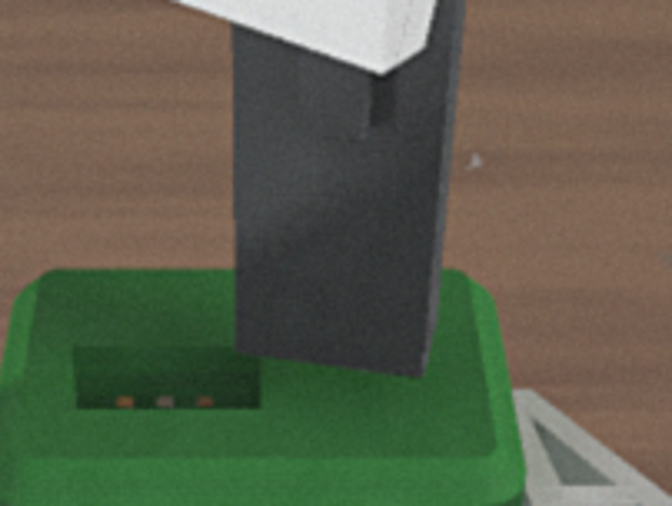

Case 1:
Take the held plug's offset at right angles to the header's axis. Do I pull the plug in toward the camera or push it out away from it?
Push it out away from the camera, 0.6 mm.
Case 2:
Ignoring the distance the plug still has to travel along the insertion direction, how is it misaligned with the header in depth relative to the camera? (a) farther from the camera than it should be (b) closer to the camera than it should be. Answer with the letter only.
b
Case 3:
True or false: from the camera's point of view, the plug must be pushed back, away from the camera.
True
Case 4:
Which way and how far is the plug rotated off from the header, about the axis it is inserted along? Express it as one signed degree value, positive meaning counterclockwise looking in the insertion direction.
-13°
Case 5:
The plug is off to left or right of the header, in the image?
Right
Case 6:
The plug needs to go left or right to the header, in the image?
Left
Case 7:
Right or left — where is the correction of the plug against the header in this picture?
Left
